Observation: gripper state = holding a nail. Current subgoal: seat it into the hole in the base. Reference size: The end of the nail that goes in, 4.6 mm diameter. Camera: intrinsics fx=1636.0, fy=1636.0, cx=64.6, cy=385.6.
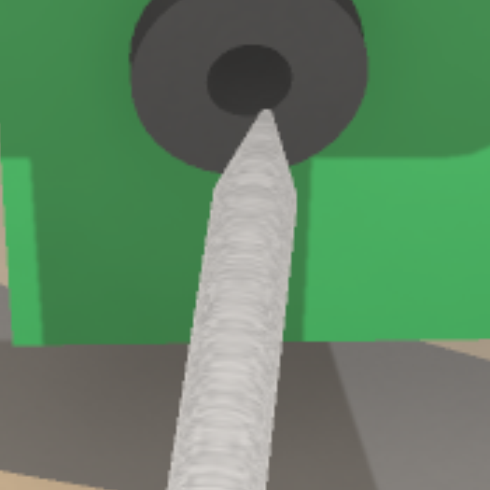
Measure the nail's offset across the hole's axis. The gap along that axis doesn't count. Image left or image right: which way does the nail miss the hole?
Image right
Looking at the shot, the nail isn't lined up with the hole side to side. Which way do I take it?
Left
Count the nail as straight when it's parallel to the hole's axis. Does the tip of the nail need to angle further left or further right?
Further left
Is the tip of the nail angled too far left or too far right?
Too far right
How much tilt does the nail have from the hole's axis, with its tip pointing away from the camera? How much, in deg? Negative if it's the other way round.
-5
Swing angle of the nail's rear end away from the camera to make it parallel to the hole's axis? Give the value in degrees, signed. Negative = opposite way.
-5
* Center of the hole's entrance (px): [249, 80]
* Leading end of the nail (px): [266, 113]
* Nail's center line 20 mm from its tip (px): [230, 385]
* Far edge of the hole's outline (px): [253, 115]
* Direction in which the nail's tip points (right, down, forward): [0.16, -0.77, 0.61]
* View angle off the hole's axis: 35°
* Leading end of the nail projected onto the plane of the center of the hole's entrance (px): [261, 80]
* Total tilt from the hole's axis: 11°
